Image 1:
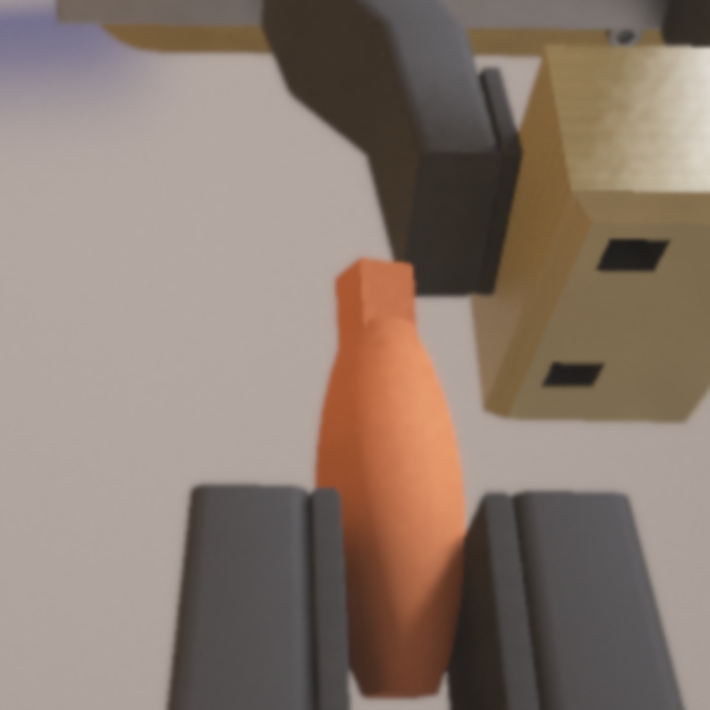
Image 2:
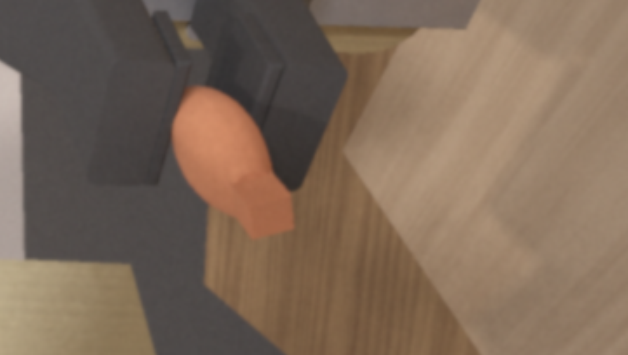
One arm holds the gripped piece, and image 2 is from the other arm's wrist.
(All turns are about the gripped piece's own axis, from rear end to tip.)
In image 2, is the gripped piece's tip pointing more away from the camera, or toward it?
Toward
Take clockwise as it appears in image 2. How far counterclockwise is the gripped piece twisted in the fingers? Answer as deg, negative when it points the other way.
+20
